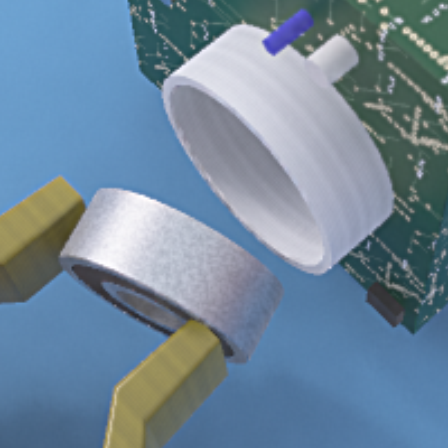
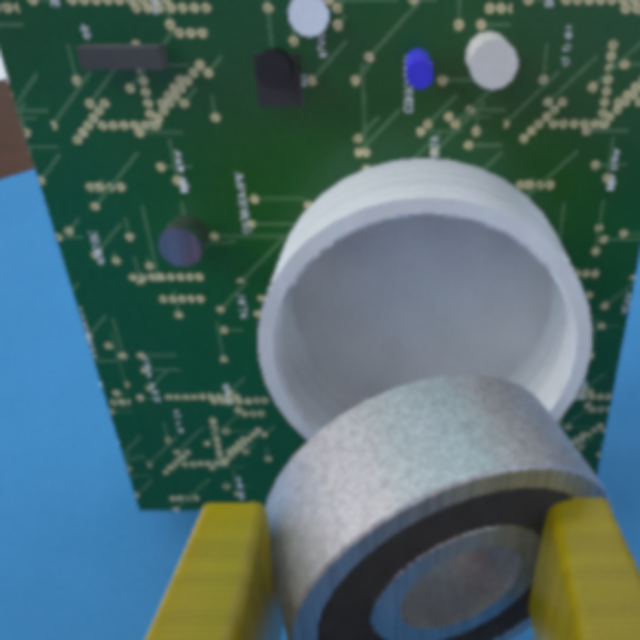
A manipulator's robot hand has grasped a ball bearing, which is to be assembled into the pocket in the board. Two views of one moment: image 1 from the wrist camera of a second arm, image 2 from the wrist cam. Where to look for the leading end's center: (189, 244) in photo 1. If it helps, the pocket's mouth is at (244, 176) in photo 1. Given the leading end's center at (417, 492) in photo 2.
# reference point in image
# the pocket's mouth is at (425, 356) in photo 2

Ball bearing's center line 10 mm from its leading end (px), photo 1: (163, 291)
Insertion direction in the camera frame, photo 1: [0.73, -0.61, 0.30]
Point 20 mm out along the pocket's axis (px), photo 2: (431, 457)
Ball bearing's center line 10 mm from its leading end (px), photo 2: (447, 557)
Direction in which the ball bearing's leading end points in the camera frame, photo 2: [-0.36, -0.59, 0.72]
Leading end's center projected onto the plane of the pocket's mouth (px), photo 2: (415, 428)
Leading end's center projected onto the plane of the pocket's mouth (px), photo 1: (241, 202)

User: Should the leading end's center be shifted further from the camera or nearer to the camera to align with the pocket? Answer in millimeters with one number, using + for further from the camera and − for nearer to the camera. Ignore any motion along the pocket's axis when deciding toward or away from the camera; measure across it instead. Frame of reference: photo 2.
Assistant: -12.4

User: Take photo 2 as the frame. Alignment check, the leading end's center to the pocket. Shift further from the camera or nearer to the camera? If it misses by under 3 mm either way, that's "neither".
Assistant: Nearer

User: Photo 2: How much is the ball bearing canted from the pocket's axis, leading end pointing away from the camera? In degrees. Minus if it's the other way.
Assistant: -8

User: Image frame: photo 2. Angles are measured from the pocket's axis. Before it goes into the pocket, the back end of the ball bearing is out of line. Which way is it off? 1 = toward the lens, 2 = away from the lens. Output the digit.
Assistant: 2

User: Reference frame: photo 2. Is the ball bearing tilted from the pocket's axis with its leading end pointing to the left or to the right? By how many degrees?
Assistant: Left, 19 degrees

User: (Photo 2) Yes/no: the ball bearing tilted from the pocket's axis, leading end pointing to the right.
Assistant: No

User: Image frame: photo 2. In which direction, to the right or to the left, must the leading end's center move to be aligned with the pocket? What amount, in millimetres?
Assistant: Right, 1.8 mm

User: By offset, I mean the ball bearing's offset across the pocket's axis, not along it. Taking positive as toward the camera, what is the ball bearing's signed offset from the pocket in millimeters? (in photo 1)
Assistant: -12.1 mm

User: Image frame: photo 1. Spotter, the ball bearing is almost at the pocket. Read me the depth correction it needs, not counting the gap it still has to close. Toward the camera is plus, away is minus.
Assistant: +12.1 mm
